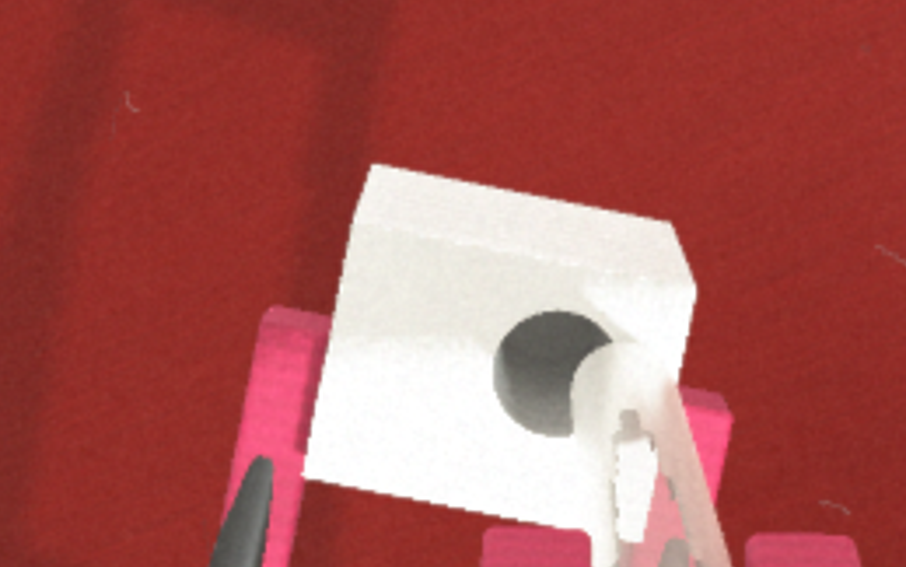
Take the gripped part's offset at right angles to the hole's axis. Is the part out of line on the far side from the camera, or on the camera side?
On the far side from the camera, 3.0 mm.
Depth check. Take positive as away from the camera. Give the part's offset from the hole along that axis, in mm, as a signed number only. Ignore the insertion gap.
+3.0
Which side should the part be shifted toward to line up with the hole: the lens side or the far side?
the lens side
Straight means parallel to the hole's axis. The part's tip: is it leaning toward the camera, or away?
away
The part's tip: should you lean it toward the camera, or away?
toward
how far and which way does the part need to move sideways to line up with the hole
6.5 mm left
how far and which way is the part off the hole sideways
6.5 mm right
